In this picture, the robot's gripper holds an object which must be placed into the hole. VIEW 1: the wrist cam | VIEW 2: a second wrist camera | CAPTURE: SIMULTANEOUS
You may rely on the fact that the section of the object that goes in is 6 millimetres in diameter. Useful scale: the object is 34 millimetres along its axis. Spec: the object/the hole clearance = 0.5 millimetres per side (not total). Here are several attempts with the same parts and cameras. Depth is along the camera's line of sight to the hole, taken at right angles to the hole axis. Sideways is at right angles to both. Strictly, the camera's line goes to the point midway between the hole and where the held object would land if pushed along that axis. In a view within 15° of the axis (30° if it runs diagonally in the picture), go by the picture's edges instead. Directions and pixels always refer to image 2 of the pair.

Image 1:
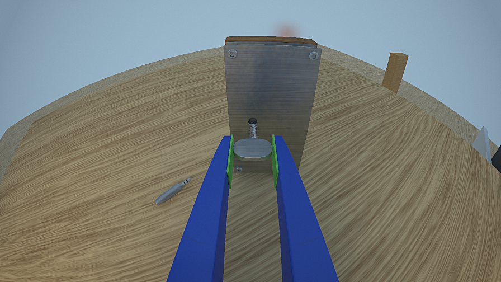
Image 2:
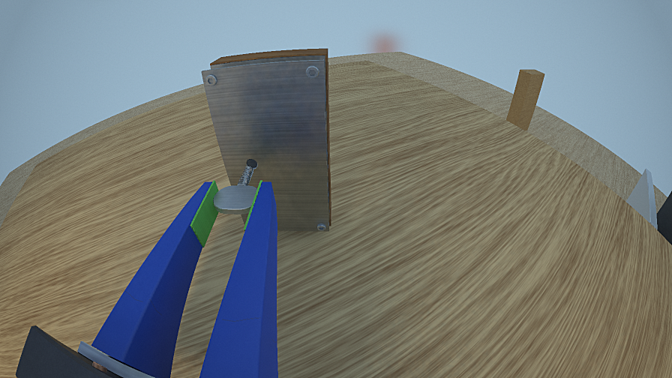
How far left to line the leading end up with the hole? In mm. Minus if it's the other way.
0
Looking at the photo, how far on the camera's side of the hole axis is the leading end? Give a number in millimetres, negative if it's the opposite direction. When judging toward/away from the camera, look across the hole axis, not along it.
0
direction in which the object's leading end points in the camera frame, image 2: [0.00, -0.63, 0.77]

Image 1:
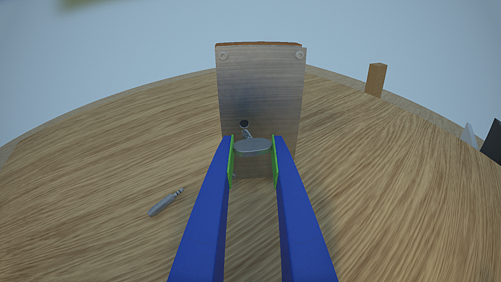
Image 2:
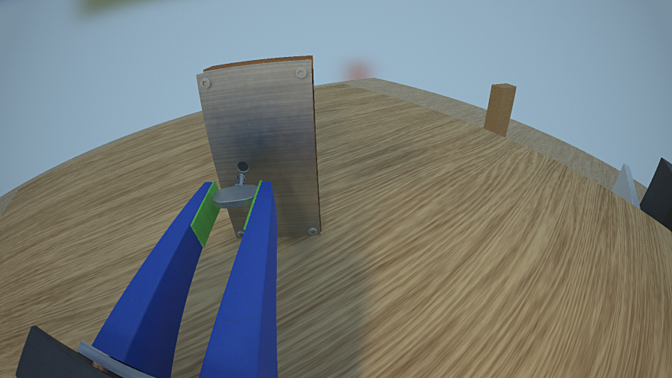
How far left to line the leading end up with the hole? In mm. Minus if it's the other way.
2
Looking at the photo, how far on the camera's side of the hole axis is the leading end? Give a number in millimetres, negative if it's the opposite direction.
-3
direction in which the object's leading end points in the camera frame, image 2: [-0.23, -0.39, 0.89]

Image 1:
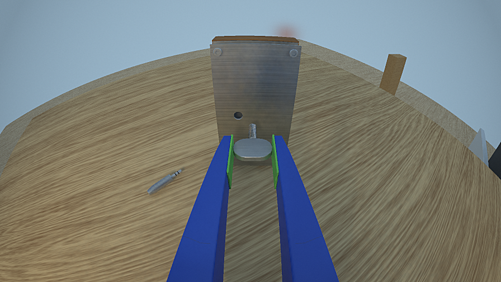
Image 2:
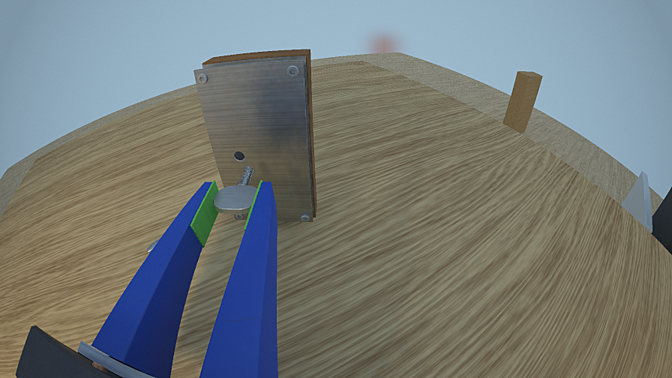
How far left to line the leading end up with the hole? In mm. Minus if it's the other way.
9
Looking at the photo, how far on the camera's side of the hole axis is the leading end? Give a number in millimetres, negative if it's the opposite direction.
8
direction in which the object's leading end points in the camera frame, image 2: [0.00, -0.63, 0.77]

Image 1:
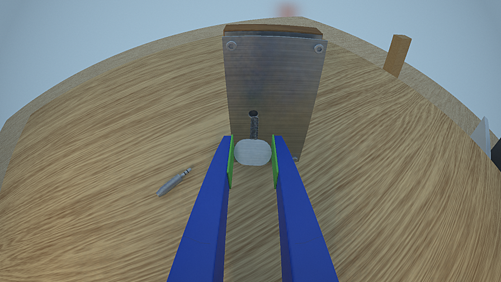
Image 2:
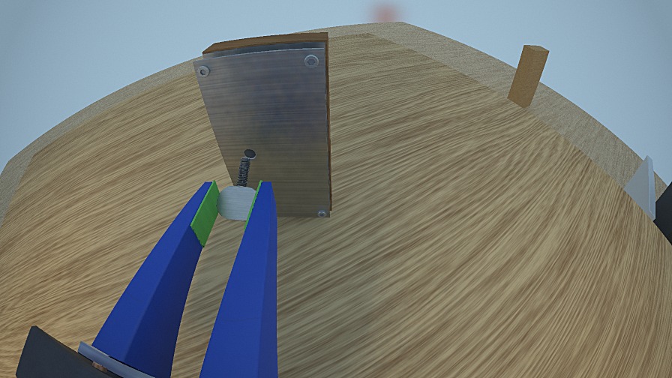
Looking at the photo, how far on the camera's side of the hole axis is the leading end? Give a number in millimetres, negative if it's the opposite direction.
4
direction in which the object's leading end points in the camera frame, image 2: [0.07, -0.96, 0.26]

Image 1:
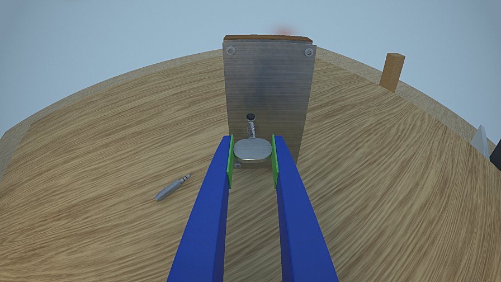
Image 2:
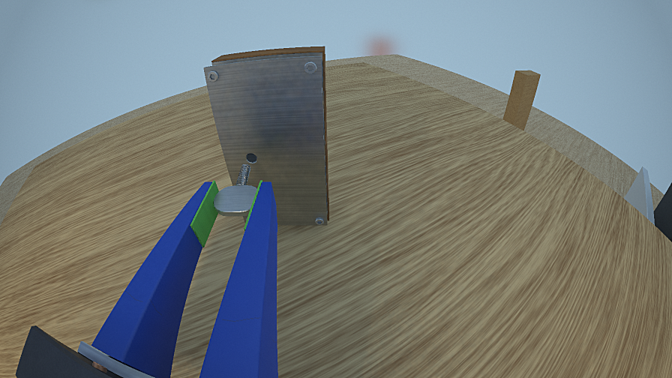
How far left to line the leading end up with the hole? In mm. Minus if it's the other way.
-1
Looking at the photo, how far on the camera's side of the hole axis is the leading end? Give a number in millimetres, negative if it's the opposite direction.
1
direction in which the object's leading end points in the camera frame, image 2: [-0.06, -0.71, 0.70]
